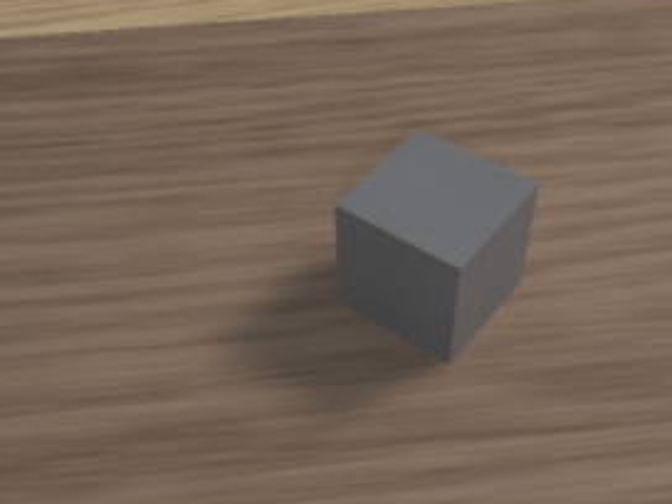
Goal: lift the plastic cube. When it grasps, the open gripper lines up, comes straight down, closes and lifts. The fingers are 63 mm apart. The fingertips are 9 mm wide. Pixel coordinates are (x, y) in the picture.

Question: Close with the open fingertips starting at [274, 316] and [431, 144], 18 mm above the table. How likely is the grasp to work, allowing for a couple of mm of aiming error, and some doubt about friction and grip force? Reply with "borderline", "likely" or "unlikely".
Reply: borderline
